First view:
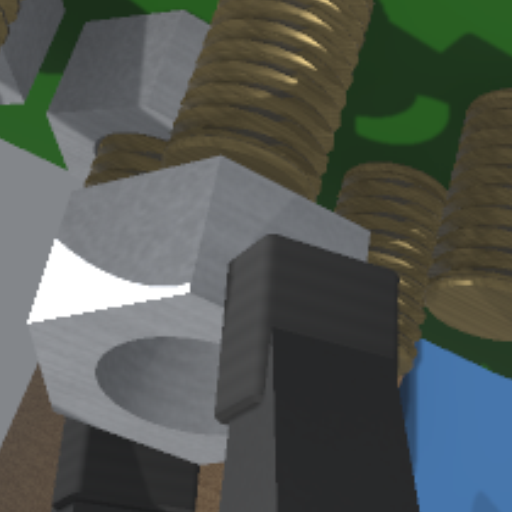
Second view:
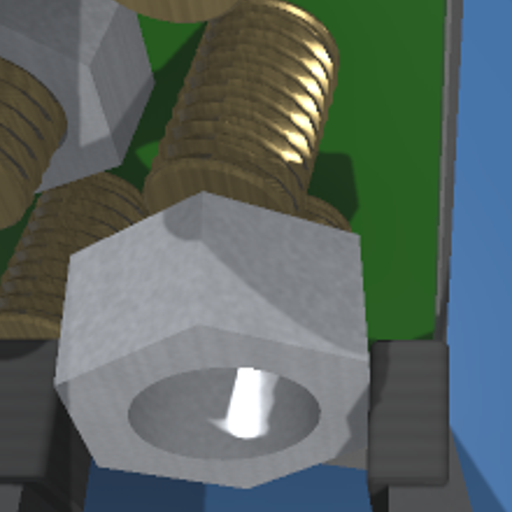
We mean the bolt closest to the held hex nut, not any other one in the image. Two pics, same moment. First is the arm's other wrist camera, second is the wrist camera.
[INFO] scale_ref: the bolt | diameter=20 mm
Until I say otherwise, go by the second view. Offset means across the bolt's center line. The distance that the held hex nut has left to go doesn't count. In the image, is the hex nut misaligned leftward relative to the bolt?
No
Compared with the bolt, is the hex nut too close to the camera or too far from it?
Too close
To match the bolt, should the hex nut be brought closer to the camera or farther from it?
Farther
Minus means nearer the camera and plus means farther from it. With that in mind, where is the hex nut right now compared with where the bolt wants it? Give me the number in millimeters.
-2 mm
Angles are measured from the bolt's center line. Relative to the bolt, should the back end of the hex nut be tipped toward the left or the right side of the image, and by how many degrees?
Toward the left side, 13 degrees
